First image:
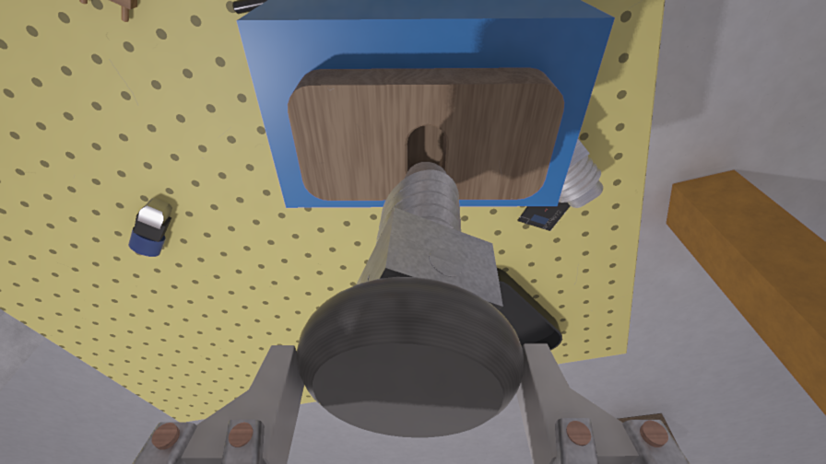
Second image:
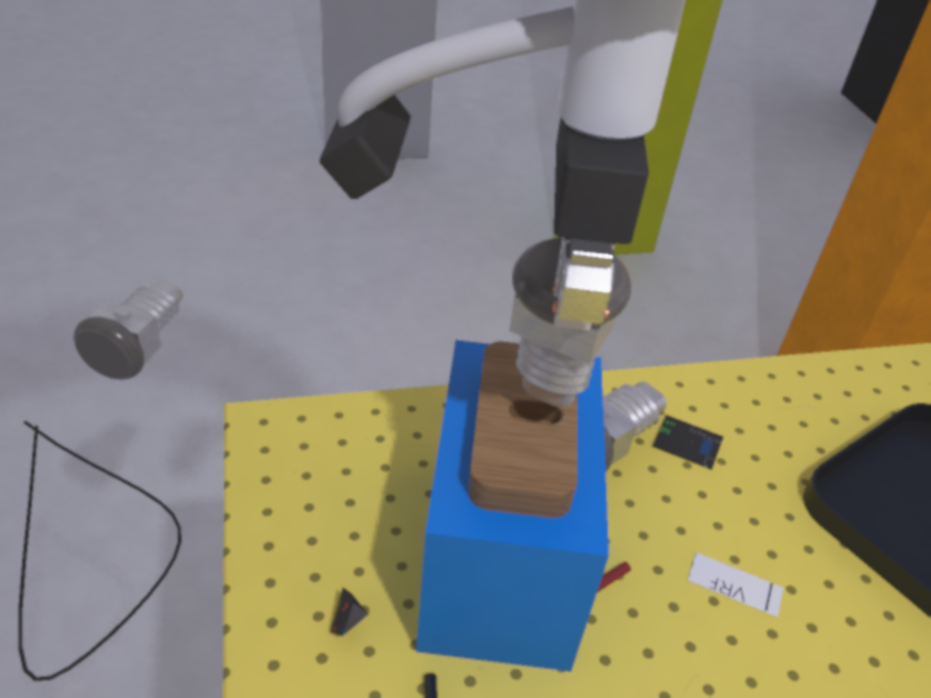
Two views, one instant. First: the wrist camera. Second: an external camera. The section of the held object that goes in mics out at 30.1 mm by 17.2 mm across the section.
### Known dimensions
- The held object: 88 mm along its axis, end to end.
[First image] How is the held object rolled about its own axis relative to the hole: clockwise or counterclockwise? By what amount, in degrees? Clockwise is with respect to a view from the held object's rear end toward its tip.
23° clockwise

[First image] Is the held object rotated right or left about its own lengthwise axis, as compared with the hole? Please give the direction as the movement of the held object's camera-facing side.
right

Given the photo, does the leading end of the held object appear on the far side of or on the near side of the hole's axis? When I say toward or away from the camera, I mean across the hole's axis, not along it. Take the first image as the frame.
far side

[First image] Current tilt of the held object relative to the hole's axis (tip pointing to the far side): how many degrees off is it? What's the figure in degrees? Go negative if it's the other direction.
0

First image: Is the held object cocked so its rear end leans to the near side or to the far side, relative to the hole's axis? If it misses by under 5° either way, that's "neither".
neither

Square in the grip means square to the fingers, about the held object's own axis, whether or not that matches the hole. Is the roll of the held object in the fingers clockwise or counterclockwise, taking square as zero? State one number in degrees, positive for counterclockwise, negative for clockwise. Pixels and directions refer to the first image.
-23
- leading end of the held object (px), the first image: (420, 190)
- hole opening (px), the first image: (426, 157)
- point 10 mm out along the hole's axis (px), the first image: (427, 169)
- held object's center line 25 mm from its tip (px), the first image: (417, 228)
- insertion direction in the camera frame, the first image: [0.00, -0.64, 0.77]
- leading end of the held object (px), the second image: (548, 391)
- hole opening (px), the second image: (535, 410)
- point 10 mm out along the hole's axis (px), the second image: (538, 398)
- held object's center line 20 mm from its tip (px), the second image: (553, 366)
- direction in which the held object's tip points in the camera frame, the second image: [-0.07, 0.70, 0.71]
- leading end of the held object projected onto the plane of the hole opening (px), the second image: (543, 415)
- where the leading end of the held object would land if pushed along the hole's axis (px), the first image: (419, 166)
